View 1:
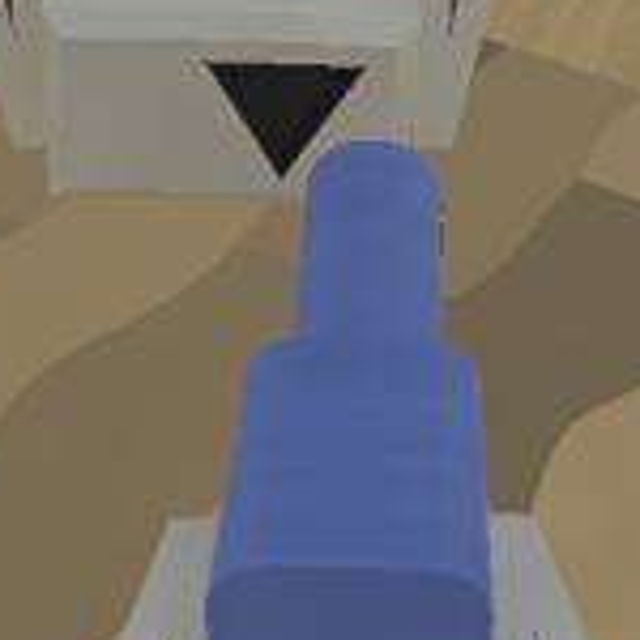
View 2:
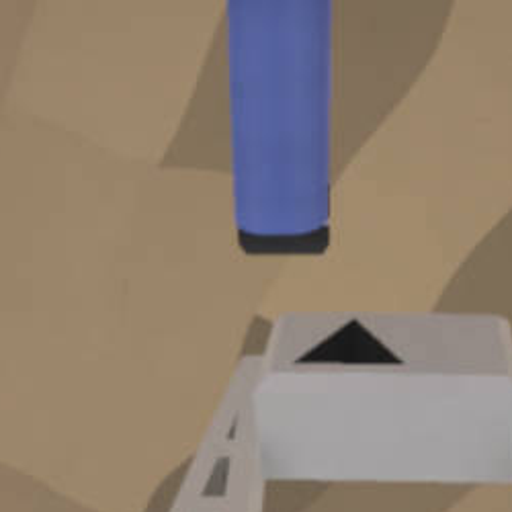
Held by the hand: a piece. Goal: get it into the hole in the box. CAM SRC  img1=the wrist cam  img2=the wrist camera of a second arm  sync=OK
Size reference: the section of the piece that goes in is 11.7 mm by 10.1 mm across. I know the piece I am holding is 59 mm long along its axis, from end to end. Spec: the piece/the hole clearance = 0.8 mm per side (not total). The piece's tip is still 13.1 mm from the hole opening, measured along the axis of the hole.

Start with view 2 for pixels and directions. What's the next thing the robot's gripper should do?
Swing the piece's rear end 2° left, pivoting on its tip. Roll it 4° clockwise, as seen from its rear end. Shift the piece 0.79 cm right and 0.52 cm towards the camera. Then guide it straight in.
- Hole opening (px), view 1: (284, 103)
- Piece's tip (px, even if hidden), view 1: (374, 220)
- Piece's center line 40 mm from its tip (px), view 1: (360, 526)
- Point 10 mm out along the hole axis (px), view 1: (281, 158)
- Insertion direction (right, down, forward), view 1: [0.02, -0.77, 0.64]
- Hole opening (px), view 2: (350, 347)
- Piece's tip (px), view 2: (285, 246)
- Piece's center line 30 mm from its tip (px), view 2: (283, 20)
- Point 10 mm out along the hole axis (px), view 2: (348, 280)
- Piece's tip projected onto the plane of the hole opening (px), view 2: (291, 332)
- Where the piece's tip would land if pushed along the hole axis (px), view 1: (372, 146)
